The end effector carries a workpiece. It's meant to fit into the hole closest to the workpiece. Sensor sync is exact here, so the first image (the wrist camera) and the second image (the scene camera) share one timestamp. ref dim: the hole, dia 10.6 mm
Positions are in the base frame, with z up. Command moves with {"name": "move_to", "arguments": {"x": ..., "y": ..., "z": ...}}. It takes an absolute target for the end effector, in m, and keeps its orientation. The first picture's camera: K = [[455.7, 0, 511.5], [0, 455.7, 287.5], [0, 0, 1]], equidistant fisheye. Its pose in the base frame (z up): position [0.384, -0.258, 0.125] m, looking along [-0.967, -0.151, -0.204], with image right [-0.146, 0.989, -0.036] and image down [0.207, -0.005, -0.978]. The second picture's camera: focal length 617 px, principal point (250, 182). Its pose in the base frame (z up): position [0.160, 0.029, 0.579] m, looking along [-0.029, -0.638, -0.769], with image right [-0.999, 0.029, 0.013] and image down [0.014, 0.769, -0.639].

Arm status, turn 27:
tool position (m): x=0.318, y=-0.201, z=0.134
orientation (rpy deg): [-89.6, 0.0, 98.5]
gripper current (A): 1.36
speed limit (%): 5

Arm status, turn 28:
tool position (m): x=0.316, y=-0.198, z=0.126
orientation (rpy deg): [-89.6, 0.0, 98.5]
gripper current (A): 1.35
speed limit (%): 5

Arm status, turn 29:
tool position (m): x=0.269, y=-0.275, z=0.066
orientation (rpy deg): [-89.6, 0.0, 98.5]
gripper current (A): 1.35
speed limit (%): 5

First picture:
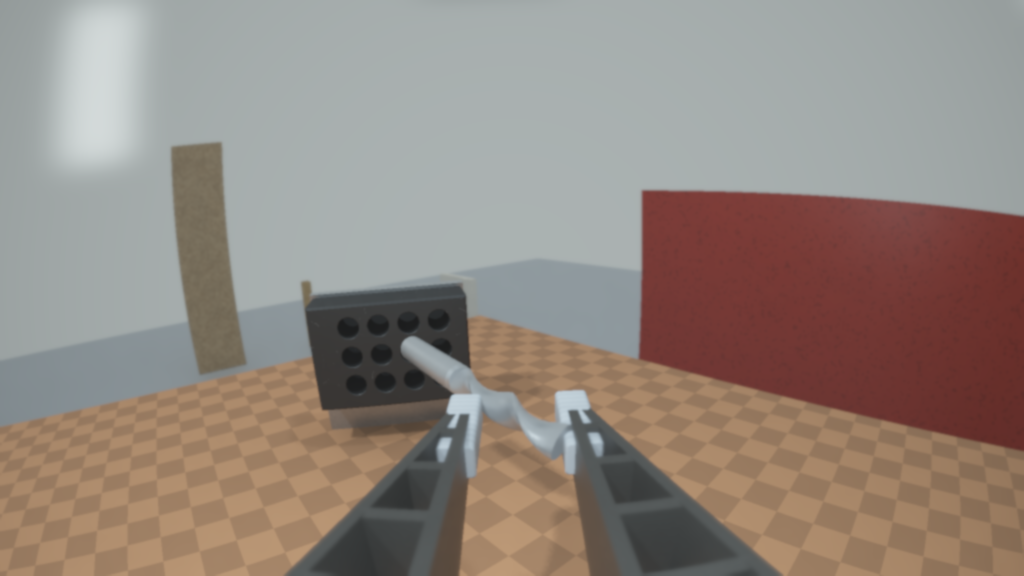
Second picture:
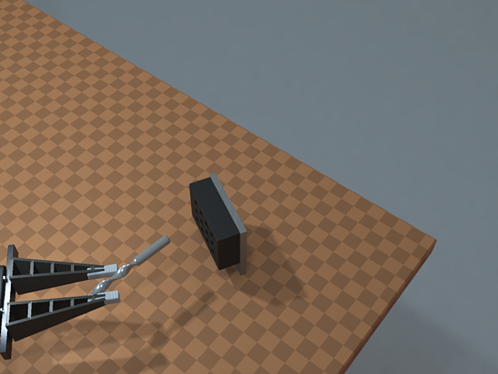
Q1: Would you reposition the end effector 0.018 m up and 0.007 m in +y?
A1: {"name": "move_to", "arguments": {"x": 0.269, "y": -0.268, "z": 0.084}}
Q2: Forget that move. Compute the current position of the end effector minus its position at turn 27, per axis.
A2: x=-0.049, y=-0.074, z=-0.068
